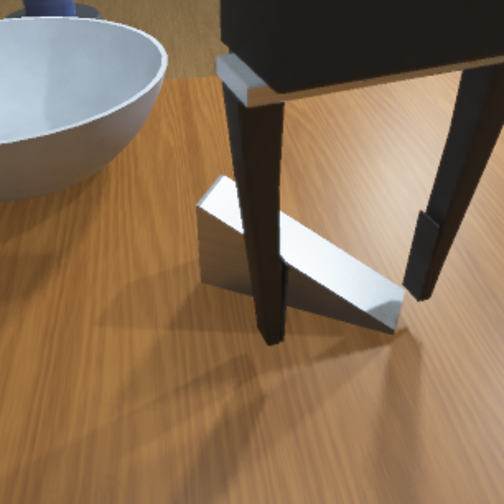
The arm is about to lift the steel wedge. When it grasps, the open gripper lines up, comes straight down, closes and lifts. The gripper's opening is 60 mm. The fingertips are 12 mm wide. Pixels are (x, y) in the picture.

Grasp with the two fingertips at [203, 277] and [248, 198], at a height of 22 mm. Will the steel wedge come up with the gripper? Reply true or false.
true
